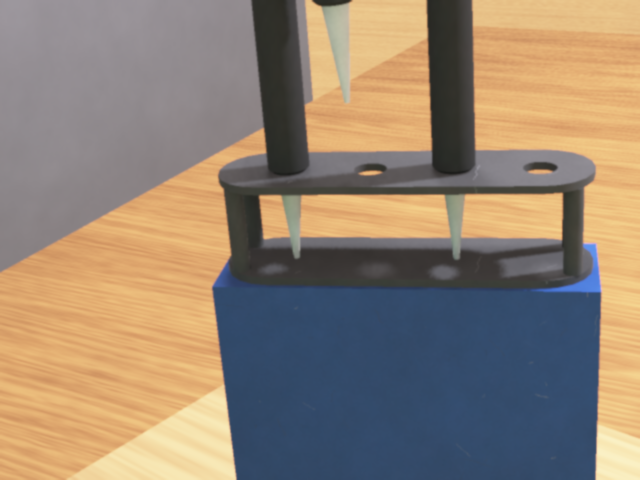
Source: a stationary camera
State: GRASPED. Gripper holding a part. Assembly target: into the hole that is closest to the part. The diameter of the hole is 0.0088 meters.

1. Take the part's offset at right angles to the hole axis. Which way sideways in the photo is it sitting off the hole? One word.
left
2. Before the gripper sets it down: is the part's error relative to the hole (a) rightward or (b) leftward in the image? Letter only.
b
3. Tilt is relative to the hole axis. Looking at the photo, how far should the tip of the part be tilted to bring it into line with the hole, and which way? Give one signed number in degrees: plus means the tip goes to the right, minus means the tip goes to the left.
-3°
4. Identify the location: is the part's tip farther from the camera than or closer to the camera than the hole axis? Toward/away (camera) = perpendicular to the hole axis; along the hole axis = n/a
closer
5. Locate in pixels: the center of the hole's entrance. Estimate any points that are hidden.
[370, 169]
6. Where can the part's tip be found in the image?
[347, 102]
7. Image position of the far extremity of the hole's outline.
[369, 163]
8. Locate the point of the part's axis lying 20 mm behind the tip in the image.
[337, 24]
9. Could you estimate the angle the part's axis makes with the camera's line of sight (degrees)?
72 deg
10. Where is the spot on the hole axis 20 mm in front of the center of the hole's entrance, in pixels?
[365, 95]
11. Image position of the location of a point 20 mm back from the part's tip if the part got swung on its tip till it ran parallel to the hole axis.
[341, 24]
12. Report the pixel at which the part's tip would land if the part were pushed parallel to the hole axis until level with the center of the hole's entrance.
[352, 175]
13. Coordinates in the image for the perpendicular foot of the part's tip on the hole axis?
[365, 96]
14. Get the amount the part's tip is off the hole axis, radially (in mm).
6.2 mm
